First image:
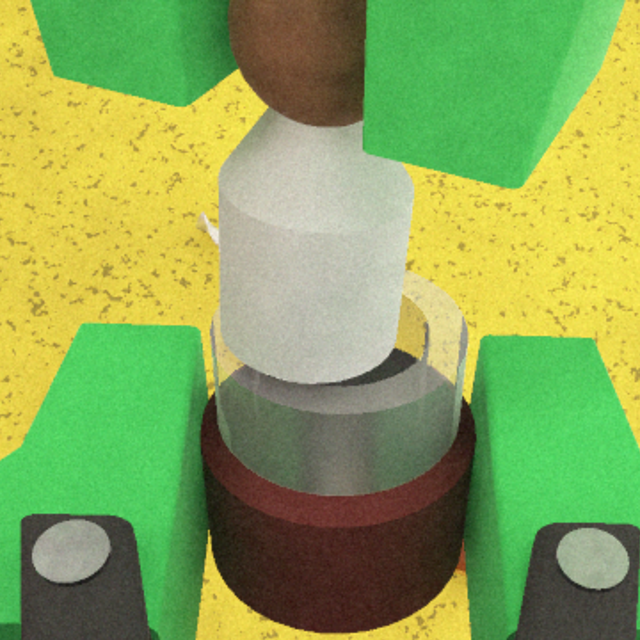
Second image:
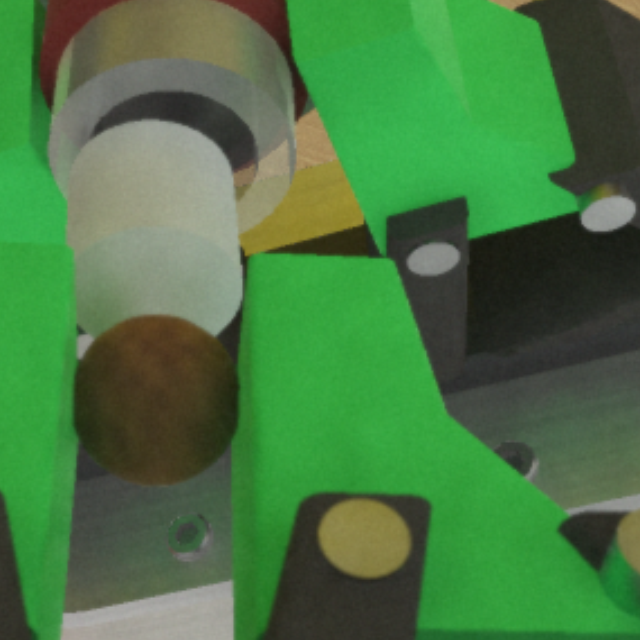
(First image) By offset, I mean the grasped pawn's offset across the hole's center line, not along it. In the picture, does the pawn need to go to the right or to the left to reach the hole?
It needs to go to the right.
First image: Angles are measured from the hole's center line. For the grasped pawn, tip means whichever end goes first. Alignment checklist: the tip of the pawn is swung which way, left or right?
left
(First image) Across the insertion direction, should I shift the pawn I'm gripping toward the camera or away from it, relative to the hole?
I should shift it away from the camera.
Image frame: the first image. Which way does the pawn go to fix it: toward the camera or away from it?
Away from the camera, 1.1 mm.
